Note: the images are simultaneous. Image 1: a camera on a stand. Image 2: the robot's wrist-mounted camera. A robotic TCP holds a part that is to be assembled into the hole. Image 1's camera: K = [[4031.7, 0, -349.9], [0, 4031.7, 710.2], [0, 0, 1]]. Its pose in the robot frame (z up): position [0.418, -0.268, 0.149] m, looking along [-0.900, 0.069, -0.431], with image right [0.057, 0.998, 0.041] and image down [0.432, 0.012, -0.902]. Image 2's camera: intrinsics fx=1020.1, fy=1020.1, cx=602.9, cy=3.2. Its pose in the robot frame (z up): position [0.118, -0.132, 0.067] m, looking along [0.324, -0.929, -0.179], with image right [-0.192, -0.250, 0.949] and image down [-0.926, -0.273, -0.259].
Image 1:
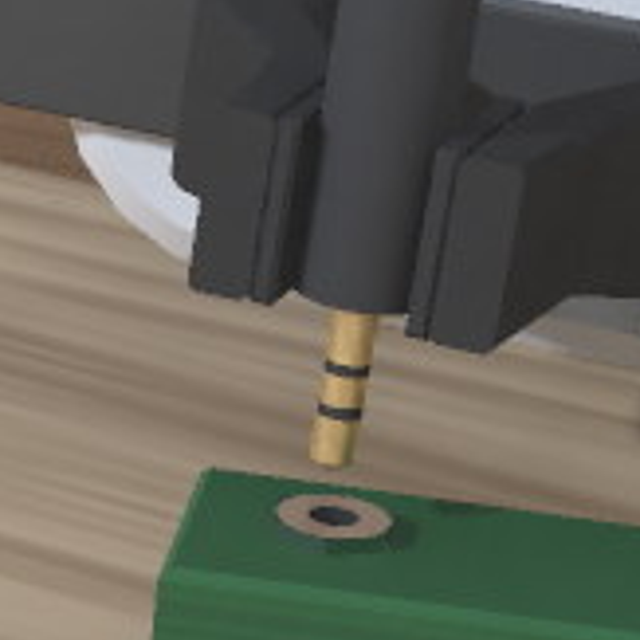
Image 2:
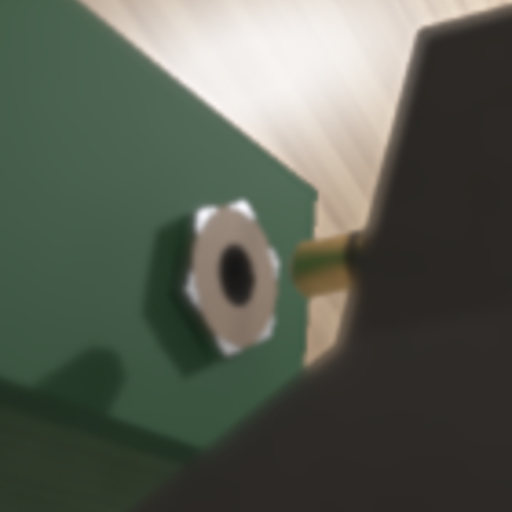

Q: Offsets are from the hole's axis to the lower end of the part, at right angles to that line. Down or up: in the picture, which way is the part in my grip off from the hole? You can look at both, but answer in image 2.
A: down
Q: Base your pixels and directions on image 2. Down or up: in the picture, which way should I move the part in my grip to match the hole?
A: up
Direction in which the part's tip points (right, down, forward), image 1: [-0.09, 0.91, 0.40]
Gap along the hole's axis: 4.2 mm
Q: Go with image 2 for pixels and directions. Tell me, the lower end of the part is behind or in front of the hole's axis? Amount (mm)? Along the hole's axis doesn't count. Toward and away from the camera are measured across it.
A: 0.5 mm behind
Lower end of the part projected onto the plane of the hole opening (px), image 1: (324,513)
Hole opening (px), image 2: (236,275)
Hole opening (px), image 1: (333,516)
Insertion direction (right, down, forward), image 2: [-0.95, 0.26, 0.18]
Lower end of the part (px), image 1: (330,463)
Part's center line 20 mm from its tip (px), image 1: (372,219)
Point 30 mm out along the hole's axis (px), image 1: (378,151)
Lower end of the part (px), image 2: (301,271)
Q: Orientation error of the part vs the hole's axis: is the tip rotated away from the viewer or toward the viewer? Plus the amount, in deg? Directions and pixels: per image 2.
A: 3 degrees away
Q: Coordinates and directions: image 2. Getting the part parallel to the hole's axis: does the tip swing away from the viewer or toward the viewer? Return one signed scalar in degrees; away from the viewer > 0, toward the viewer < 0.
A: -3
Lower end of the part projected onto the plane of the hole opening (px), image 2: (242,285)
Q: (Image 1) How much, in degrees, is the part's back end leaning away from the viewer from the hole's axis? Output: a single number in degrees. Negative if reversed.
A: 2
